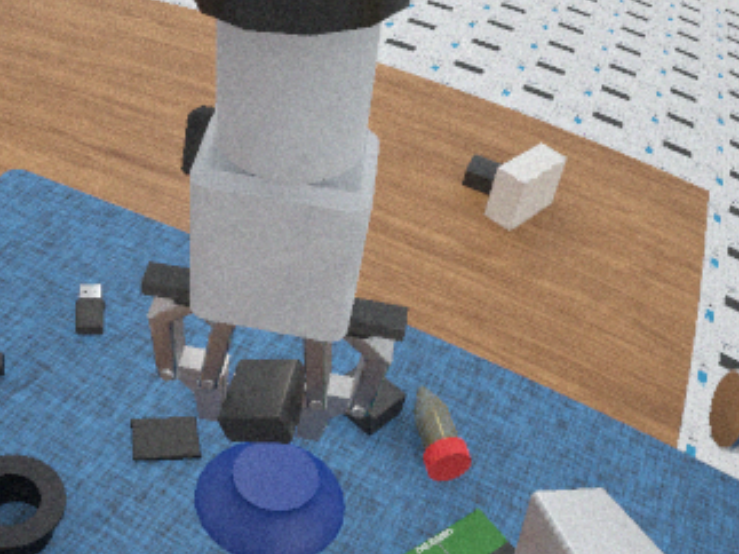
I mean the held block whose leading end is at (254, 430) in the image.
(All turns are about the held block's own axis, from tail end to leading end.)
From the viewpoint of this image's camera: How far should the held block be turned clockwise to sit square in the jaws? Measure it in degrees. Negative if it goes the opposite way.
21

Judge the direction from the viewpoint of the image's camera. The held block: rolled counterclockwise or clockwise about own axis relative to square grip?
Counterclockwise

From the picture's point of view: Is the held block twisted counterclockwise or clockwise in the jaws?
Counterclockwise
